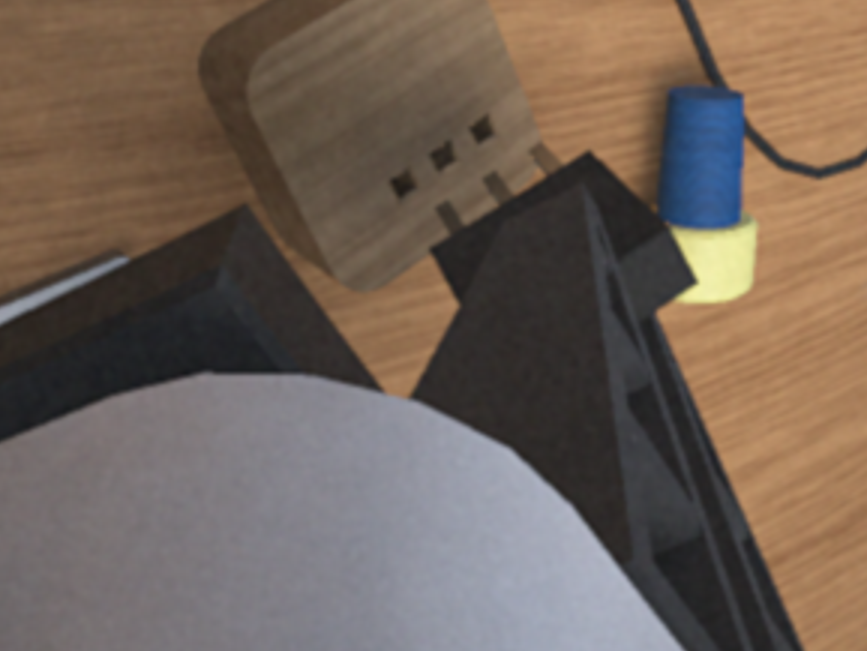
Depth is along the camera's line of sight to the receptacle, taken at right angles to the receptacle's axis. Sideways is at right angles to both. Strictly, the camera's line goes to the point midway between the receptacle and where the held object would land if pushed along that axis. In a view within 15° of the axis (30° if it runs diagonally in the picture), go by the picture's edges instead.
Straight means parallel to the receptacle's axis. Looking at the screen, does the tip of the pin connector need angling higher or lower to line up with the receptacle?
Lower
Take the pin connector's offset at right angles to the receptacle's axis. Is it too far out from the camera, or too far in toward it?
Too far in toward the camera, 1.2 mm.
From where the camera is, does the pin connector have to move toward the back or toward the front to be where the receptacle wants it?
back
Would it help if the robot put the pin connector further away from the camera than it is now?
Yes
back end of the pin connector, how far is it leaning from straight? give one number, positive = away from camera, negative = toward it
-14°
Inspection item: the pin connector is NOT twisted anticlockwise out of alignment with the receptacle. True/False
False
